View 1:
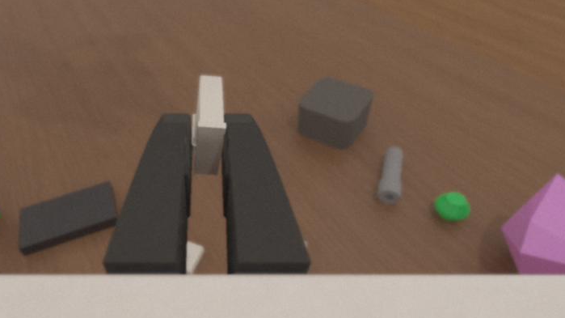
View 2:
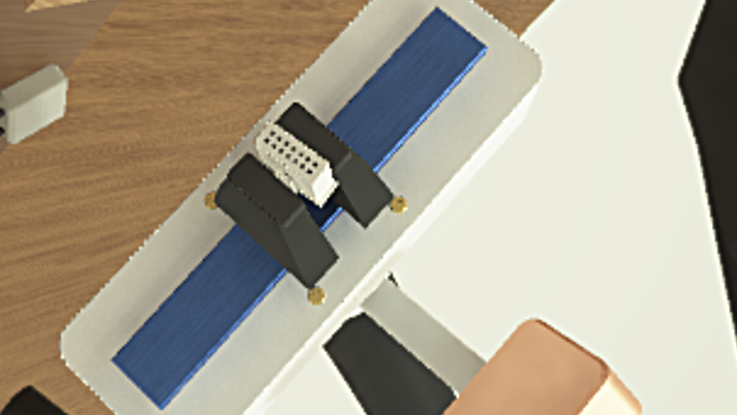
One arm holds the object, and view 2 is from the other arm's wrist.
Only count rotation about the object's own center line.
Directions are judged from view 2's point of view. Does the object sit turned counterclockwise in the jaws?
Yes
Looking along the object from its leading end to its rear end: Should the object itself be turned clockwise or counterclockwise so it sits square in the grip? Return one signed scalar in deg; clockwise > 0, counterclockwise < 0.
5
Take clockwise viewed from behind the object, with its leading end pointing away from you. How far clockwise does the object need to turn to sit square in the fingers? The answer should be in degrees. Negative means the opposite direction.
-5
